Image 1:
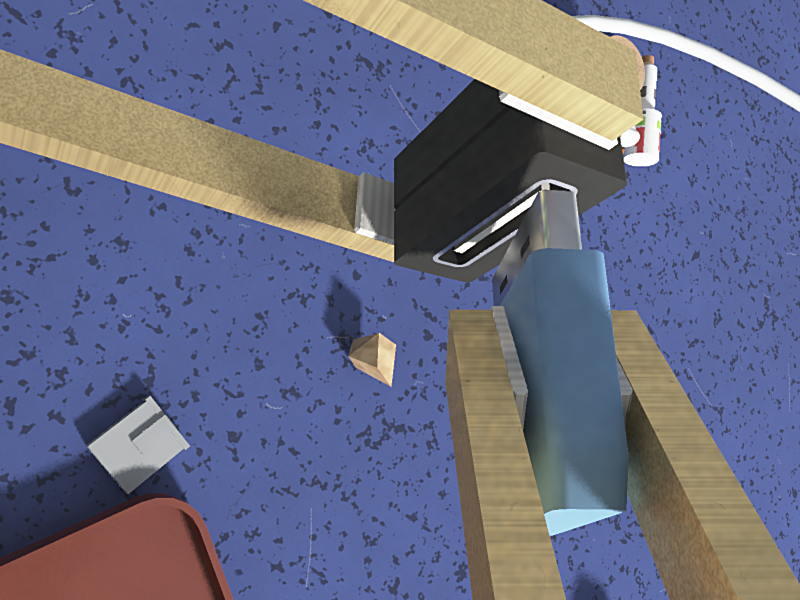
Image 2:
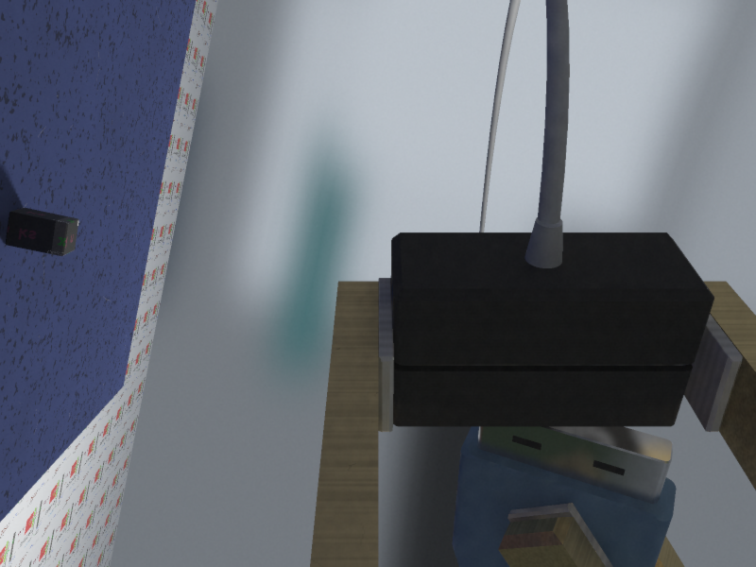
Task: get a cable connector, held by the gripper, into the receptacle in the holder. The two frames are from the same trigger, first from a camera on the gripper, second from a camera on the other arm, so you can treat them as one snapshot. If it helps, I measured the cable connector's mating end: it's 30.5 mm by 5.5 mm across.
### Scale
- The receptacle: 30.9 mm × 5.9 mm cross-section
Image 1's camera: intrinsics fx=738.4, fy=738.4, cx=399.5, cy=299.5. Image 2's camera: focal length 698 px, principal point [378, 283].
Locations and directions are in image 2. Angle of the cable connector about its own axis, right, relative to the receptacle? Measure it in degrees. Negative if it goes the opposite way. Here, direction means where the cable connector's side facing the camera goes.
-24
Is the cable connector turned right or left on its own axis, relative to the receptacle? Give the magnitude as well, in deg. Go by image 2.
Left, 24°
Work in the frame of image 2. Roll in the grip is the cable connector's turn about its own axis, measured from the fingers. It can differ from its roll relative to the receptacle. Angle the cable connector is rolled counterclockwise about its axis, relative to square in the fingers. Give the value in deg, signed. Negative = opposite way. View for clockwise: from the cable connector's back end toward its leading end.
-4
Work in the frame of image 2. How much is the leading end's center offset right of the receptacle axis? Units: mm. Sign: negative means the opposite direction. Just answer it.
8.8
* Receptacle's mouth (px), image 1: [498, 228]
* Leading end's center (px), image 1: [529, 240]
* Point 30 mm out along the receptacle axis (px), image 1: [510, 399]
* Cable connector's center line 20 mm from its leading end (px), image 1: [539, 362]
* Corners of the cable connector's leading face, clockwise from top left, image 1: [538, 188], [577, 190], [521, 281], [490, 280]
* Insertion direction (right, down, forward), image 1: [0.00, -0.92, 0.39]
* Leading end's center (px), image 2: [574, 423]
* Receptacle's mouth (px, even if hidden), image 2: [524, 387]
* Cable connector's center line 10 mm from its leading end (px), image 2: [565, 465]
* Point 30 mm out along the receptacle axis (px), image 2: [505, 510]
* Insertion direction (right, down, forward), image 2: [0.00, -0.84, -0.55]
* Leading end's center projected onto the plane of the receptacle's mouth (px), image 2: [581, 392]
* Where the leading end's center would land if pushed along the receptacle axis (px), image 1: [526, 203]
